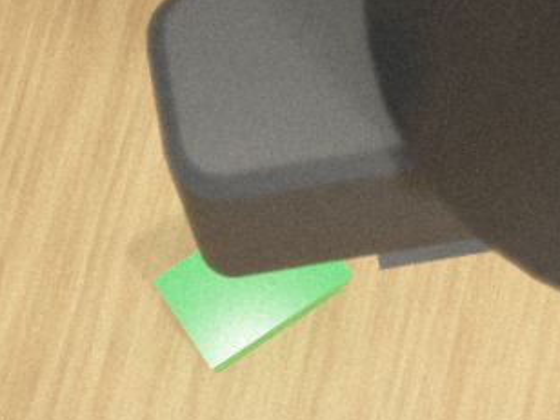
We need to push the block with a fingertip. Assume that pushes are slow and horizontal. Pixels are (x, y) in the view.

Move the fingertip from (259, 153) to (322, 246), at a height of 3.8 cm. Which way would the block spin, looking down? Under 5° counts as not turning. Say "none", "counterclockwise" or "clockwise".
clockwise

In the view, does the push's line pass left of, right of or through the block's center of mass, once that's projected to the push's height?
Right of it

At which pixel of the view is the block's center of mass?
(253, 285)

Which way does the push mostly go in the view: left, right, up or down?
down
